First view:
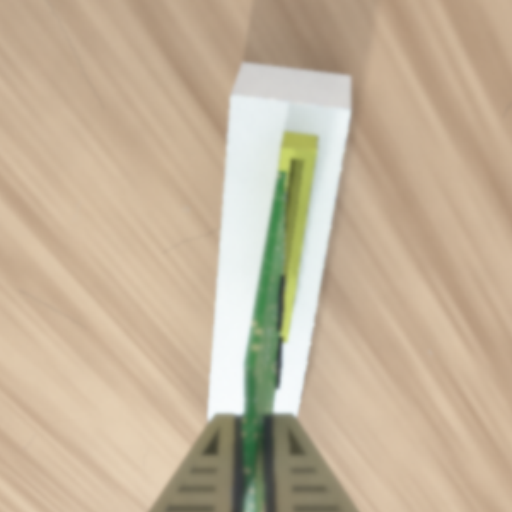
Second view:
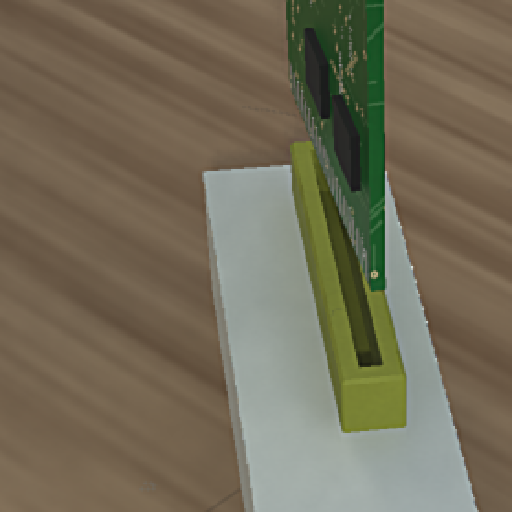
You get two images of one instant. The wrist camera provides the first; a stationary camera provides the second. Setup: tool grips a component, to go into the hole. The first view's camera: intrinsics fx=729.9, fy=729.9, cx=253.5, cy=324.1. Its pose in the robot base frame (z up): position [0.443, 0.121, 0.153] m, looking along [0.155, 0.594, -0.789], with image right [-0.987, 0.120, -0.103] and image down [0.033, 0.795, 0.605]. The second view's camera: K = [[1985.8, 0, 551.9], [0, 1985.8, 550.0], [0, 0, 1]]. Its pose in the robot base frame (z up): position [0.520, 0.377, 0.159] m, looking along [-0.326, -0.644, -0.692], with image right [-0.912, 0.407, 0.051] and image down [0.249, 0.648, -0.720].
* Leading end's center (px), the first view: (279, 268)
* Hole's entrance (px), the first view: (284, 254)
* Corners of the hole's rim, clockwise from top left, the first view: (290, 157), (304, 159), (279, 336), (267, 334)
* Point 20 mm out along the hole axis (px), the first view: (276, 312)
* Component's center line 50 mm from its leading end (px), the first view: (252, 463)
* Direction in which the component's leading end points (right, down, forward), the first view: [0.10, -0.61, 0.79]
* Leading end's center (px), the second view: (334, 183)
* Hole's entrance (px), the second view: (344, 250)
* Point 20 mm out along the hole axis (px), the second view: (340, 96)
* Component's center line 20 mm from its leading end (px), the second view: (330, 20)
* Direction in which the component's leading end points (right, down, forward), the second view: [-0.05, 0.72, 0.69]
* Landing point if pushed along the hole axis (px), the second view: (336, 242)
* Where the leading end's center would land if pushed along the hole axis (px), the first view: (282, 247)

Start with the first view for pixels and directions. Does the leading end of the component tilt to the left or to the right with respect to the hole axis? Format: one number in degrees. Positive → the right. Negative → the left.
0.0

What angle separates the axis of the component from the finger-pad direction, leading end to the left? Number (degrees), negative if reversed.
-5.9

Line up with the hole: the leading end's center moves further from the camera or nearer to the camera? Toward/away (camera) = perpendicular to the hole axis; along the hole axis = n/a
Further

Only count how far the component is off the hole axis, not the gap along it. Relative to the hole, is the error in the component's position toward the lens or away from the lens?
Toward the lens

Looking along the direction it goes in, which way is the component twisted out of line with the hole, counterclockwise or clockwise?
It's twisted 5.1° counterclockwise out of line.
